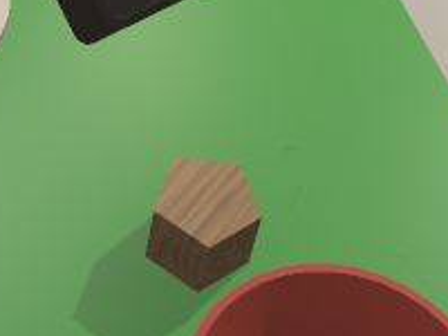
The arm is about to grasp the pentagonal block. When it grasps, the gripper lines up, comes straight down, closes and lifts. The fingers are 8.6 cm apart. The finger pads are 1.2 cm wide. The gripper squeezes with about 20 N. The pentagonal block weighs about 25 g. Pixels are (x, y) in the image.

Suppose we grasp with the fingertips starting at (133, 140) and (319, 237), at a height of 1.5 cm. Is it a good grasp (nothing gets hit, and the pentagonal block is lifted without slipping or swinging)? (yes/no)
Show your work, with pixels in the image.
Way in: clear.
The fingers overlap it by 2.0 cm from their tips.
They only catch its edge, so the first finger pushes it aside.
Answer: no
